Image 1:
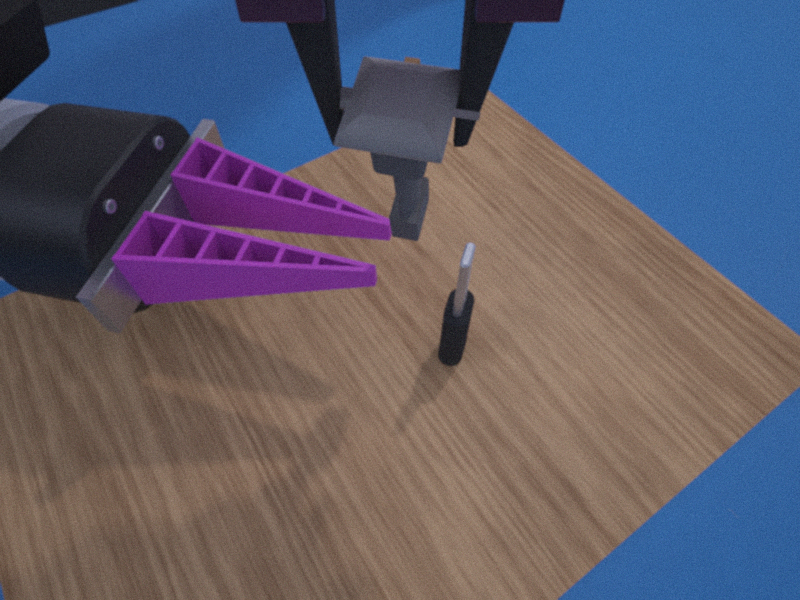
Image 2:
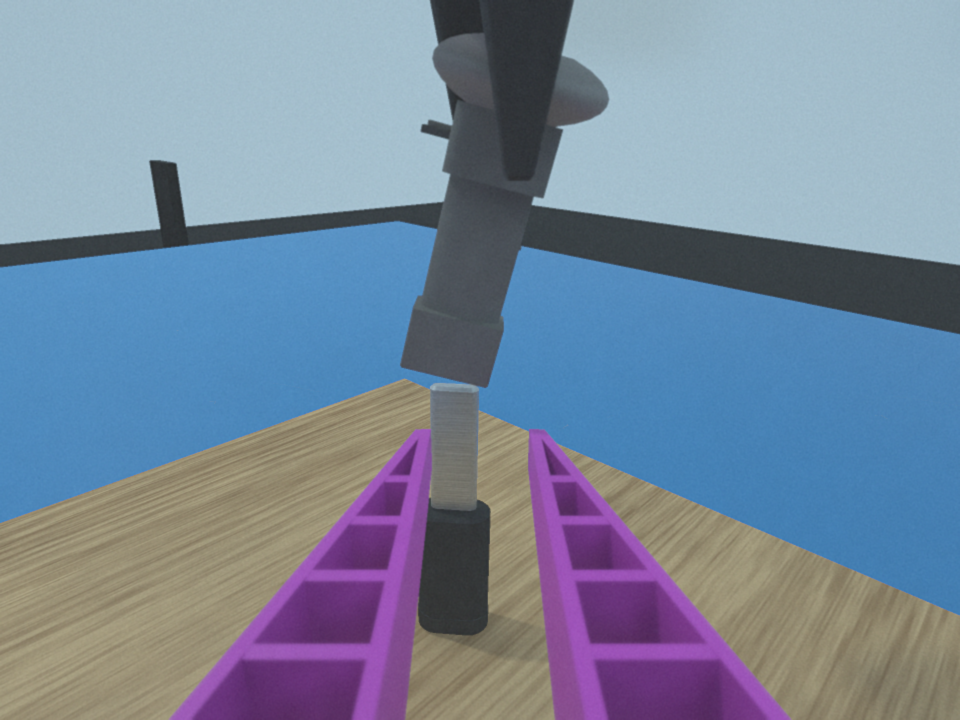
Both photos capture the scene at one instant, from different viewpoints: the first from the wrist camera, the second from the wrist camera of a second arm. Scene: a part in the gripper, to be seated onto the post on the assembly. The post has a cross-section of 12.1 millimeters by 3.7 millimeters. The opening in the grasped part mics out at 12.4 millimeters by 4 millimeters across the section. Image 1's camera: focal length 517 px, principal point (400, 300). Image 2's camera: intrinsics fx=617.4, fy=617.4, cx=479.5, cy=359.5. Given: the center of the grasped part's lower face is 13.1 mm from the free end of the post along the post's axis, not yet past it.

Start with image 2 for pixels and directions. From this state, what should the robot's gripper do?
Swing the part's top 13° left, pivoting on its lower end. Twist it 3° clockwise, as seen from its top. Move the part 2.0 mm right and 21.8 mm away from the camera. Then push it straight on.

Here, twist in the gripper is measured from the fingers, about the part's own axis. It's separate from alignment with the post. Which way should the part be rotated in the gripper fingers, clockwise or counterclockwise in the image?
Counterclockwise

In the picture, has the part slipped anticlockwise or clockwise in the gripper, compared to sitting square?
clockwise
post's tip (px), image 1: (468, 253)
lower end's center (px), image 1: (410, 217)
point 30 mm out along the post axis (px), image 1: (477, 194)
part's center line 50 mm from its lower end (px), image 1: (401, 121)
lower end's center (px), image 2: (445, 369)
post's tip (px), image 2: (454, 385)
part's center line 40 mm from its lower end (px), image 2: (495, 171)
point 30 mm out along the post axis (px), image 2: (455, 264)
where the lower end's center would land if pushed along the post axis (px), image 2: (445, 426)
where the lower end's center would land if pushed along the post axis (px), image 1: (410, 241)

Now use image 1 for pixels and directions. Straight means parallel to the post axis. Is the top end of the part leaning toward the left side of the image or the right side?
Left side
